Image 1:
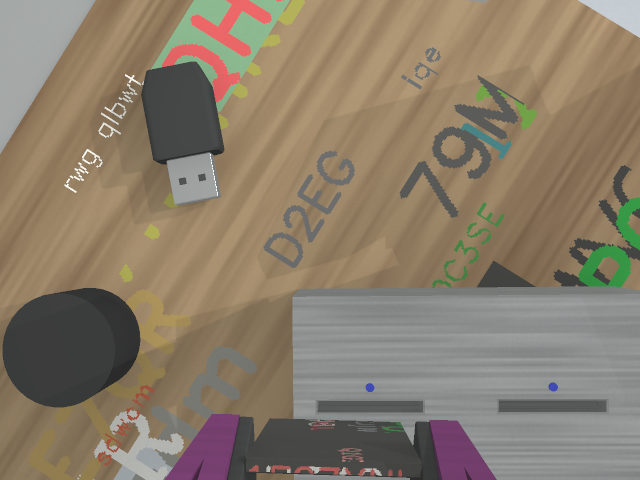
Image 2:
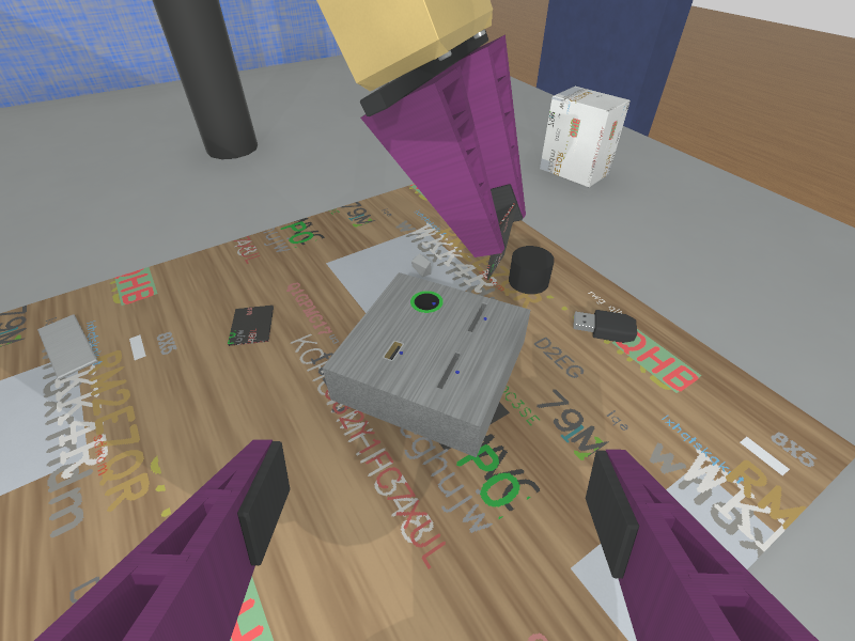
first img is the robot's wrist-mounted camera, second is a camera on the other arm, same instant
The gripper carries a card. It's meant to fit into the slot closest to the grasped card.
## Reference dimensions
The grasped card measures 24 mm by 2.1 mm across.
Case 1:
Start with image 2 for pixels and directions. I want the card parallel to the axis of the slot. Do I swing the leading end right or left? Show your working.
Leading end at [494, 266]
30 mm back along its center line: [506, 218]
If it were straight, that would be at [500, 216]
The difference has a component of 6.1 px right
At about 2.12 px/mm, that's 6.1 / 2.12 = 2.9 mm
Its tail end leans asin(2.9 / 30) = 6° that way, so its leading end points left
So: right
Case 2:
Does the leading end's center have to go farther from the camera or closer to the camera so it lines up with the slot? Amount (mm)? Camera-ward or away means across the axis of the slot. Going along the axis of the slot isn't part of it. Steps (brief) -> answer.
Image 2: leading end at [494, 266], slot at [477, 316]
Image 1: leading end at [334, 425], slot at [370, 407]
Let g be the gap along the axis, d the offset away from image 2's camera, and s the offset to the right in image 2
s ≈ 6.3 mm
In image 2 it looks 27.0 mm out along the axis: 0.73 g + 0.69 d - 0.01 s = 27.0
In image 1 it looks -7.0 mm across the axis (right is positive): -1.0 d - 0.09 s = -7.0
Solving: g = 31.0 mm, d = 6.4 mm
So: closer, 6.4 mm
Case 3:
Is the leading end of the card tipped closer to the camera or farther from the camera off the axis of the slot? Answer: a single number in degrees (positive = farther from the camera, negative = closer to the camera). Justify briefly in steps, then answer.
If it were straight, the card would be seen about 53° from end-on
It's seen about 52° from end-on
Its tail end leans 53 - 52 = 1° closer to the camera, so its leading end points farther from the camera
So: 1
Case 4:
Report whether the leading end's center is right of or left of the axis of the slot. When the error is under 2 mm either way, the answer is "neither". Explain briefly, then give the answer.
Leading end at [494, 266], slot at [477, 316]
Gap along the axis ≈ 31.1 mm
Pushed straight in, it lands at [489, 310]
Its miss has a component of 11.2 px right
Scale that way ≈ 1.78 px/mm
Offset = 11.2 / 1.78 = 6.3 mm
So: right
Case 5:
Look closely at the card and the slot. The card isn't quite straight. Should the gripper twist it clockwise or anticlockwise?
anticlockwise
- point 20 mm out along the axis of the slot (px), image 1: [374, 432]
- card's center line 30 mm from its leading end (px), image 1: [333, 464]
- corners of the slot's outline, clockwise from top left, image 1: [317, 401], [423, 401], [423, 412], [317, 412]
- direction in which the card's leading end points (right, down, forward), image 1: [0.03, 0.11, 0.99]
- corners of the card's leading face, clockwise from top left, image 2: [500, 253], [504, 255], [488, 280], [484, 279]
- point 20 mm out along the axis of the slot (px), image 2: [480, 289]
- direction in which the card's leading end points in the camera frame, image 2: [-0.08, 0.68, 0.72]
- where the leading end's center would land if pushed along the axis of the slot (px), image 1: [335, 388]
